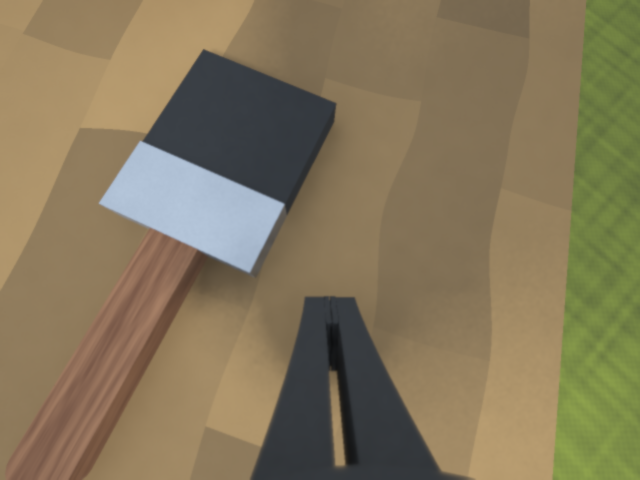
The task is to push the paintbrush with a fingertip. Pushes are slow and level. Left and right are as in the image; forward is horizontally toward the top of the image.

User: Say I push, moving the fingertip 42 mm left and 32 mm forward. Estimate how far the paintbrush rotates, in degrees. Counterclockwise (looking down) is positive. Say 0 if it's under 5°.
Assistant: 0

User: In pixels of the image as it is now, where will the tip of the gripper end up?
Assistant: (209, 225)

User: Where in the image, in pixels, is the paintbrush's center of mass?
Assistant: (195, 216)

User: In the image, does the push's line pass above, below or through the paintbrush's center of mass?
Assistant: Through it
